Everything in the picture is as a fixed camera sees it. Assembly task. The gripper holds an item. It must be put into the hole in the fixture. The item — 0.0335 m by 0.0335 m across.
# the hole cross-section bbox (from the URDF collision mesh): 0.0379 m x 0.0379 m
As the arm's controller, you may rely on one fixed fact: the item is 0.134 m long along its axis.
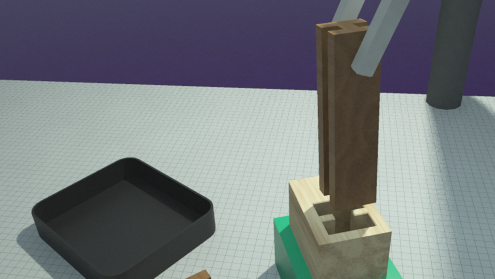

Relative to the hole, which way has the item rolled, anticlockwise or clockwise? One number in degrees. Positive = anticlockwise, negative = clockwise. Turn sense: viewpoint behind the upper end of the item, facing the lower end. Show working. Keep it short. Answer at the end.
Across its lower end, its midline runs from (326, 199) to (366, 191)
Matched to the hole, that would run from (326, 199) to (367, 192)
So it's rolled about 2° anticlockwise
Final answer: 2

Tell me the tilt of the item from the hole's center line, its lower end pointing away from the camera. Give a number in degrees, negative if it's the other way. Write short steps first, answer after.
Lower end at (346, 195)
50 mm back along its center line: (347, 138)
If it were straight, that would be at (350, 141)
The difference has a component of 3.6 px further from the camera
At about 0.71 px/mm, that's 3.6 / 0.71 = 5.1 mm
Its upper end leans asin(5.1 / 50) = 6° that way, so its lower end points nearer to the camera
Final answer: -6

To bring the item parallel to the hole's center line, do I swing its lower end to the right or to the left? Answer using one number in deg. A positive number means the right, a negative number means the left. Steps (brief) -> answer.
Lower end at (346, 195)
50 mm back along its center line: (347, 138)
If it were straight, that would be at (350, 141)
The difference has a component of 3.0 px to the left
At about 1.38 px/mm, that's 3.0 / 1.38 = 2.2 mm
Its upper end leans asin(2.2 / 50) = 3° that way, so its lower end points to the right
Final answer: -3

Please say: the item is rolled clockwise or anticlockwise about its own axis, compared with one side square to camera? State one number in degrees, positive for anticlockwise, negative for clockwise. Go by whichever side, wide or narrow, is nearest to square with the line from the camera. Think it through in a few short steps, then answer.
Across its lower end, its midline runs from (326, 199) to (366, 191)
Square to the camera, that would run from (325, 195) to (368, 196)
So it's rolled about 23° anticlockwise
Final answer: 23

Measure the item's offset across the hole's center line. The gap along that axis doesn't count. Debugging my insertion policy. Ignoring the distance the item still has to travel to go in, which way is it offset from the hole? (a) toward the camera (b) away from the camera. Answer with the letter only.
b

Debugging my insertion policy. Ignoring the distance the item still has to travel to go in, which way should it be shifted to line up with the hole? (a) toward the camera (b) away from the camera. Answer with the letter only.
a

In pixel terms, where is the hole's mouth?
(343, 214)

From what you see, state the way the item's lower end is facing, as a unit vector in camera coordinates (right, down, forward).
[0.08, 0.90, 0.42]

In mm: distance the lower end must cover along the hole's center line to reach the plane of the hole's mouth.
12.0 mm

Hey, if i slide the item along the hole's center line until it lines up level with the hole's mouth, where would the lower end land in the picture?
(346, 207)

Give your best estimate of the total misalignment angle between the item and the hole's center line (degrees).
6°
